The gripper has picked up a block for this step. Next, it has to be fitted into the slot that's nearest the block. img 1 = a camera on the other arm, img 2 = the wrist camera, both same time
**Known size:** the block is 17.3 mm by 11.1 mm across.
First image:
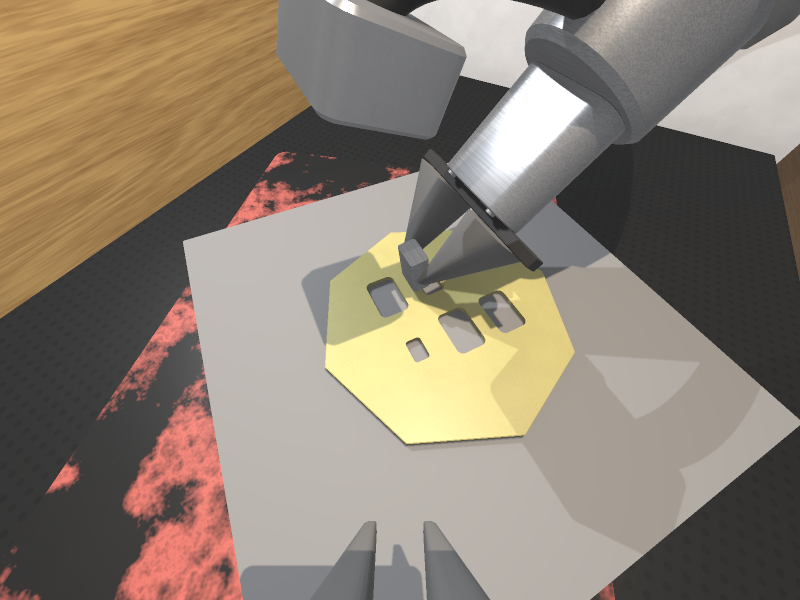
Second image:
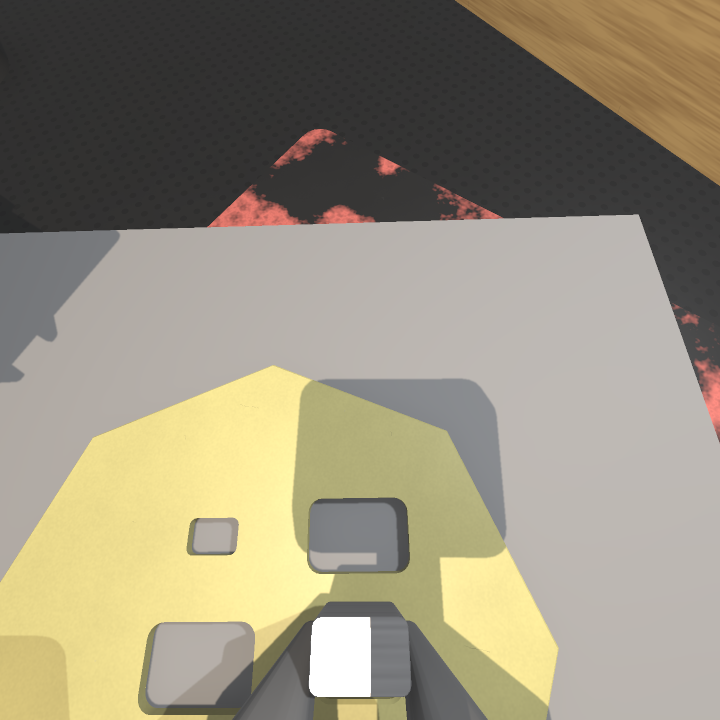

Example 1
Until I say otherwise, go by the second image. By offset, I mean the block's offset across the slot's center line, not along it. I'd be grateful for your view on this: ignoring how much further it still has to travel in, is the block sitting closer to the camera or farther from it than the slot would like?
closer

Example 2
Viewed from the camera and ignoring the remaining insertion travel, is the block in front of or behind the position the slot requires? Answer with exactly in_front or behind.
in_front

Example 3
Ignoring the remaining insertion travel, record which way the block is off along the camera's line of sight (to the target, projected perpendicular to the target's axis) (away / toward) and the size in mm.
Toward, 9.0 mm

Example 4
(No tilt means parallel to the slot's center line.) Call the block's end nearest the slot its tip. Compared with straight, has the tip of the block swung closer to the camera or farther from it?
farther

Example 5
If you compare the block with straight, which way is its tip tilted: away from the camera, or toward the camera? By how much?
Away from the camera, 7 degrees
